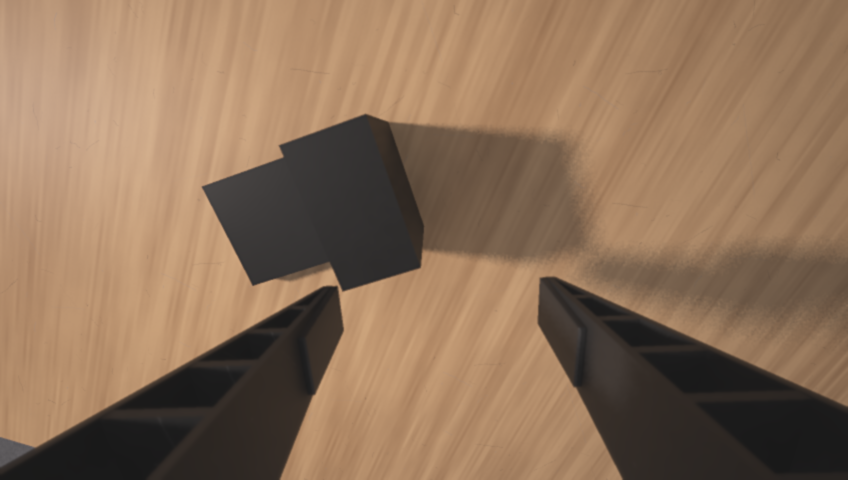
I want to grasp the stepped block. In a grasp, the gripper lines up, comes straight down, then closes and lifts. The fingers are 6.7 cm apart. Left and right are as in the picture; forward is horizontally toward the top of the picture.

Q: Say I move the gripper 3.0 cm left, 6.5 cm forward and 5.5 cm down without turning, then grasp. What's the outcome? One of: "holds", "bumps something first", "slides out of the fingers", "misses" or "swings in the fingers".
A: slides out of the fingers

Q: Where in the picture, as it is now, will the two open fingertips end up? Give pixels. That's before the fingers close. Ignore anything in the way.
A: (294, 116) and (445, 107)

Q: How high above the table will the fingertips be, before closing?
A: 2.8 cm

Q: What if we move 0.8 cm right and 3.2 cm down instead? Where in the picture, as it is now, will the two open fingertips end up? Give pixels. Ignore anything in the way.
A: (378, 273) and (534, 266)

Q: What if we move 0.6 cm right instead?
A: (359, 308) and (556, 300)

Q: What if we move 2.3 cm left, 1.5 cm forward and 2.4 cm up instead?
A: (229, 301) and (483, 291)

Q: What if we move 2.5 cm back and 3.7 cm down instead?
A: (365, 319) and (508, 313)

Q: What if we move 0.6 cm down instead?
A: (345, 300) and (533, 293)

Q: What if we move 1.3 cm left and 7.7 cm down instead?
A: (353, 241) and (472, 236)

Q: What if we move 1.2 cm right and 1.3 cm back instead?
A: (376, 341) and (568, 334)
